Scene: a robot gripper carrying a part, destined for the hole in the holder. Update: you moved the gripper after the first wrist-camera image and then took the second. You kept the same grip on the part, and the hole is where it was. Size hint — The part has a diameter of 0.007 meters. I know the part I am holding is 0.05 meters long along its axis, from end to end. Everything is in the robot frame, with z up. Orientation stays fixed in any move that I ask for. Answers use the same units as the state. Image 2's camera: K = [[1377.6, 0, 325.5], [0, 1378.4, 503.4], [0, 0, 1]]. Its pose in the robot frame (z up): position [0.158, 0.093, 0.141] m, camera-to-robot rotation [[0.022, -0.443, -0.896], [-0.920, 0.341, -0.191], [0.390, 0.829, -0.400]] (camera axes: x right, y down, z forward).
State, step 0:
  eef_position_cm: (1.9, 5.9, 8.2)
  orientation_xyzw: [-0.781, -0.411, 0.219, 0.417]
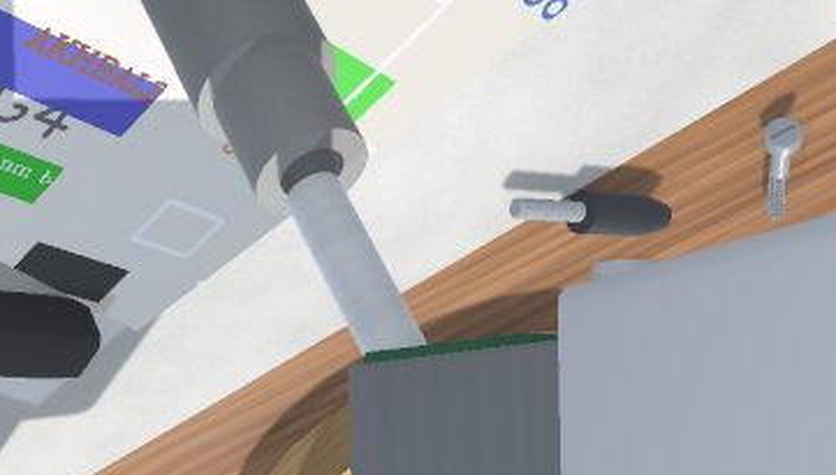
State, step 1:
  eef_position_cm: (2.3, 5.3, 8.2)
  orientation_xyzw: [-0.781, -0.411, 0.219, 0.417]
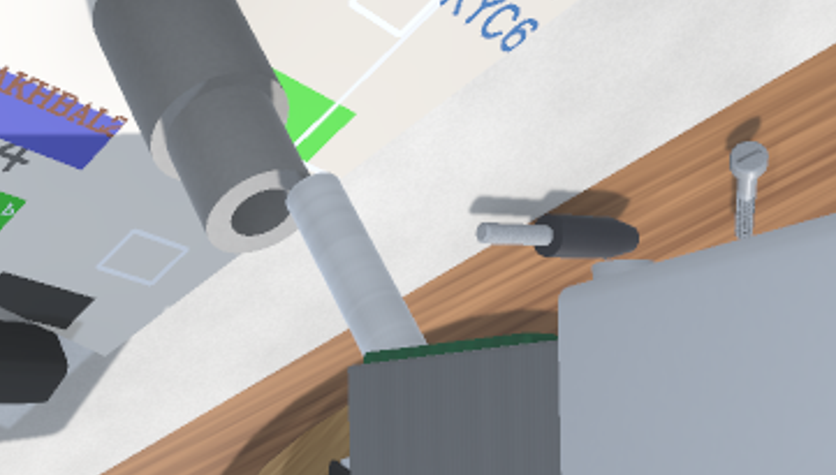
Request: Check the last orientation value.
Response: [-0.781, -0.411, 0.219, 0.417]

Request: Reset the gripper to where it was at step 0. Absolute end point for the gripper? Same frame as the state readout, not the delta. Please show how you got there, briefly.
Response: Now at (2.3, 5.3, 8.2)
Move by (-0.4, 0.6, 0.0)
x: 2.3 - 0.4 = 1.9
y: 5.3 + 0.6 = 5.9
z: 8.2 + 0.0 = 8.2
Final answer: (1.9, 5.9, 8.2)
